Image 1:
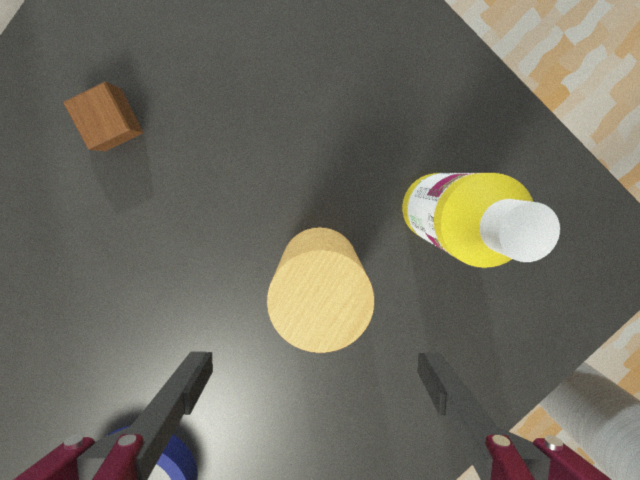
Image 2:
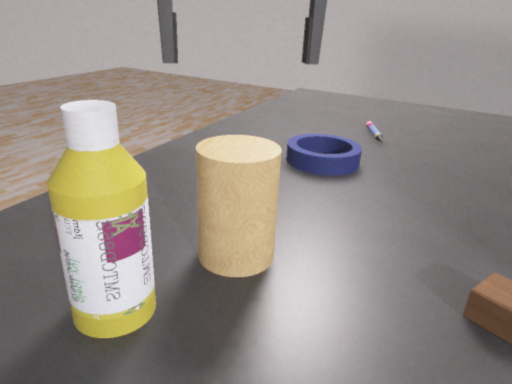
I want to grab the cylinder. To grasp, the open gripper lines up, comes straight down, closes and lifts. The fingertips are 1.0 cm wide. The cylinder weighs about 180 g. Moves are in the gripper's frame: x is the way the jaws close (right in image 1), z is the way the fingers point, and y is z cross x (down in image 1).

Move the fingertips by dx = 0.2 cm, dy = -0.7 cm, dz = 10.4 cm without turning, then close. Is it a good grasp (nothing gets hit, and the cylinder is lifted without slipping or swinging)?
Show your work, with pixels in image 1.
Open fingertips: (254, 280) and (382, 281)
Their height above the table: 5.2 cm
Way in: clear.
The fingers overlap it by 4.4 cm from their tips.
Width at the pads: 6.3 cm
Once gripped, the pads press on it head-on.
Weight: about 180 g
Center of mass: (320, 280), 0.2 cm horizontally from the middle of where it's gripped
The pads can hold that.
Answer: Yes.
